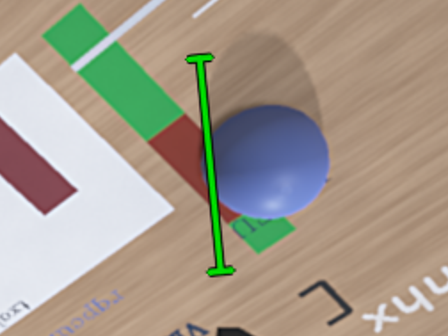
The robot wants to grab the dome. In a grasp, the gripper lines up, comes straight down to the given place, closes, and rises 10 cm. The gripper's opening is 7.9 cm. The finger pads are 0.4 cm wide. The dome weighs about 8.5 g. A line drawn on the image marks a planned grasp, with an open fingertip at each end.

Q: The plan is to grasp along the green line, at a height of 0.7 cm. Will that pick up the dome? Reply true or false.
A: false
